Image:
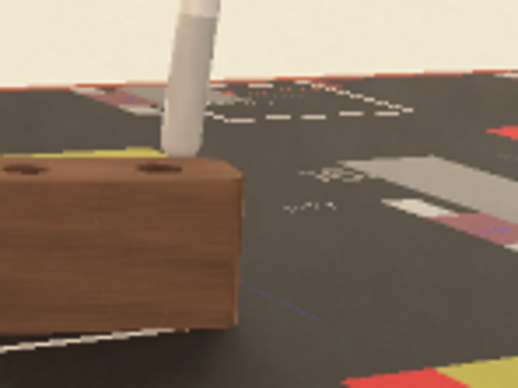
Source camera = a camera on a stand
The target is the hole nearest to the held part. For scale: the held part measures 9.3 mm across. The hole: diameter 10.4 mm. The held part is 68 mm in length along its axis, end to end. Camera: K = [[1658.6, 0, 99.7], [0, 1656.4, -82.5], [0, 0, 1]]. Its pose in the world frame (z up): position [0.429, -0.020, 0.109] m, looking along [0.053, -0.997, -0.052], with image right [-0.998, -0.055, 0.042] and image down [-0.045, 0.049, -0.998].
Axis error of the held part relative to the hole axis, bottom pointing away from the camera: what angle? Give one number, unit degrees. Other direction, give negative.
1
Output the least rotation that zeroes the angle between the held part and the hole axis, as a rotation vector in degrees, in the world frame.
[1, 5, 0]
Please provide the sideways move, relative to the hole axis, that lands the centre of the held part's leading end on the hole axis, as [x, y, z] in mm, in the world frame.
[4.3, 1.9, 0.0]
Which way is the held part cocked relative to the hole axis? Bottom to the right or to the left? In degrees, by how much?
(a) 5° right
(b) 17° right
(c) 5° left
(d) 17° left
c
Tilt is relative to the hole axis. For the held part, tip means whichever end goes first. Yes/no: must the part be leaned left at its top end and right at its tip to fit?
yes
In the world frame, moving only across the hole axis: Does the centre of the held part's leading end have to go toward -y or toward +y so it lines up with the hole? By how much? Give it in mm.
Can't tell exactly from this view: probably between 7.0 mm -y and 10.0 mm +y. I'd look again from closer, or from another side.
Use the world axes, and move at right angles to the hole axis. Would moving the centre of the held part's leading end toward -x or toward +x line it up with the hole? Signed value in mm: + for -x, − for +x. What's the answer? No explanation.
-4.3
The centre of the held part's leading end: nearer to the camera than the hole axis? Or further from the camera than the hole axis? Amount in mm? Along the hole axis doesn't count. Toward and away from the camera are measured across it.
Hard to tell from this view: probably between 6.0 mm nearer and 11.0 mm further. A closer look or another angle would help.
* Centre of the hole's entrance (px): [158, 168]
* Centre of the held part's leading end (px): [177, 160]
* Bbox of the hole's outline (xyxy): [135, 163, 180, 173]
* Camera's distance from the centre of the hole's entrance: 37.9 cm
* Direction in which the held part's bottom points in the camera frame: [-0.13, 0.99, 0.08]
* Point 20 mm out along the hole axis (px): [162, 80]
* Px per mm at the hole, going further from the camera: 0.9
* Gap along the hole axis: 1.7 mm
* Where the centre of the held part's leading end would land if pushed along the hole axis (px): [177, 167]
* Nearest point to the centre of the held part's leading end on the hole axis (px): [158, 160]
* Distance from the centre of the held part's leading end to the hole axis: 4.7 mm
